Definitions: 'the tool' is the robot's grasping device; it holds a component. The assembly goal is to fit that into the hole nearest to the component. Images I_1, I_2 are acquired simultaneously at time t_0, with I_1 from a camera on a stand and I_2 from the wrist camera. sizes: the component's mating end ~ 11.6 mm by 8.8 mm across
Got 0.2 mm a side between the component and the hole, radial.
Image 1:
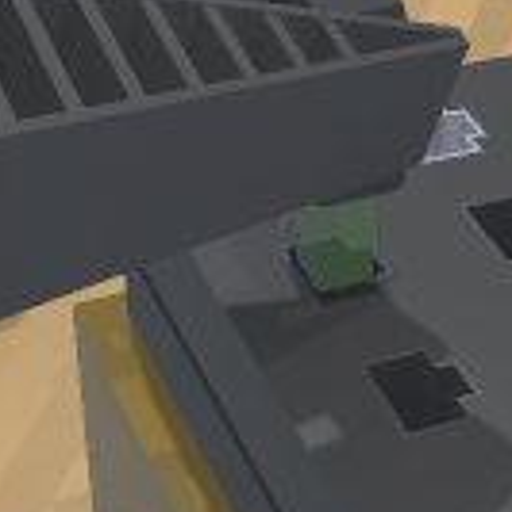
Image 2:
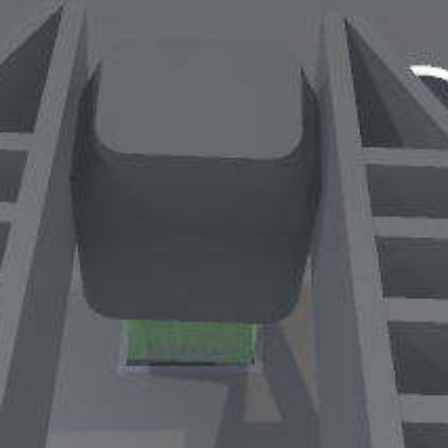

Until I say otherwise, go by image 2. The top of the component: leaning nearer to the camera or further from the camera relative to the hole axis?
nearer
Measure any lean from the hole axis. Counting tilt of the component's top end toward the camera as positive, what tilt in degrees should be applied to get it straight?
-2°
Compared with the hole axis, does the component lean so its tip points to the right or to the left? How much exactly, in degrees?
6 deg left
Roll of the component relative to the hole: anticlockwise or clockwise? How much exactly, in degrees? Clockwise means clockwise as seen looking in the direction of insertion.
0 deg
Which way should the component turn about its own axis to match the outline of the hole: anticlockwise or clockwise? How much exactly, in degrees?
0 deg
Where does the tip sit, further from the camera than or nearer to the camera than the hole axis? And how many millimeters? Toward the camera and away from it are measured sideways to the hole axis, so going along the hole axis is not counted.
1 mm nearer
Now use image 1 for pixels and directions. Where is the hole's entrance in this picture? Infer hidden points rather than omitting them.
(332, 270)
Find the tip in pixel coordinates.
(326, 255)
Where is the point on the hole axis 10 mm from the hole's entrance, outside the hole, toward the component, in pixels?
(332, 199)
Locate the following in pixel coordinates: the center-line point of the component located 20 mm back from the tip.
(332, 119)
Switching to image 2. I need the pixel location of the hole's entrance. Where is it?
(191, 329)
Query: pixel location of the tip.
(189, 327)
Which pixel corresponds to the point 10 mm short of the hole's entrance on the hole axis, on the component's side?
(181, 283)
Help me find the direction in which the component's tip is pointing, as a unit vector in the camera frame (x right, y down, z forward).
[-0.06, 0.64, 0.76]
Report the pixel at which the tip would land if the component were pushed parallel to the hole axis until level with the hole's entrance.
(192, 337)
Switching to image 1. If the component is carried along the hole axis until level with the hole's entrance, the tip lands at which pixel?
(326, 272)
